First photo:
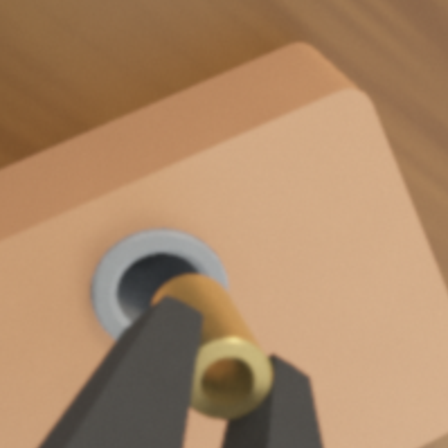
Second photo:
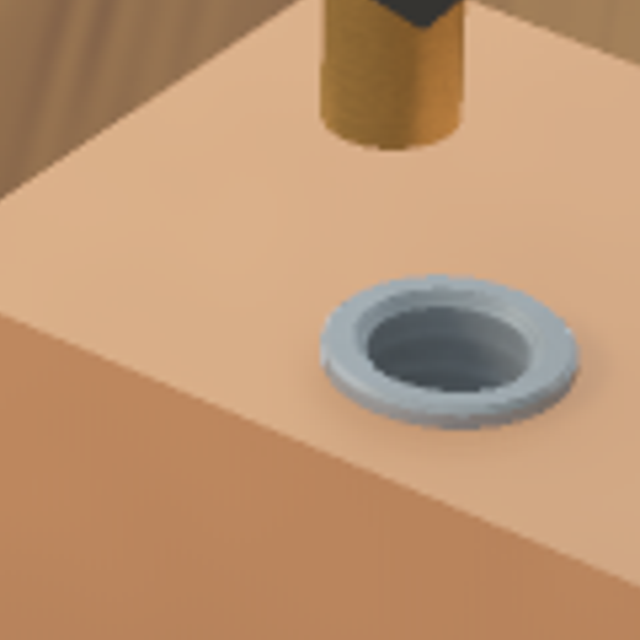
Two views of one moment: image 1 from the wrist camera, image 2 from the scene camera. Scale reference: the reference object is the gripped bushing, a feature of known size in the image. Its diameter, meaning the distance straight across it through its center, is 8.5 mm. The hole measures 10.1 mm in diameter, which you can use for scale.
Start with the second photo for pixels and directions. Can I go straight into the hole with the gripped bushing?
Not yet. Swing the gripped bushing's back end 2° to the right, pivoting on its tip. Move the gripped bushing 4 mm to the right and 2 mm away from the viewer. Then slide it straight in.
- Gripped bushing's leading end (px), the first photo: (192, 311)
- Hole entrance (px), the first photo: (162, 295)
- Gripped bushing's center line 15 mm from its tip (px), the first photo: (221, 368)
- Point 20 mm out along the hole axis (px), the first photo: (188, 366)
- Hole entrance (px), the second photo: (450, 340)
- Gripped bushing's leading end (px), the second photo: (391, 114)
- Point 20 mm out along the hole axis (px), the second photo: (471, 52)
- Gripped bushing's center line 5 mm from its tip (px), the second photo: (393, 40)
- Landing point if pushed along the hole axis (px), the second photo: (375, 349)
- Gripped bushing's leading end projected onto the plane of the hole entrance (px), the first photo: (170, 257)
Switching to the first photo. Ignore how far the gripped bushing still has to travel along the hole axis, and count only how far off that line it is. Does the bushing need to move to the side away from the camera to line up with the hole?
Yes
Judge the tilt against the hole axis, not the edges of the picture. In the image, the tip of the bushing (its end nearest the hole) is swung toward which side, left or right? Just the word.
left
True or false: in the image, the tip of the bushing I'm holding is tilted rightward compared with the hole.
False
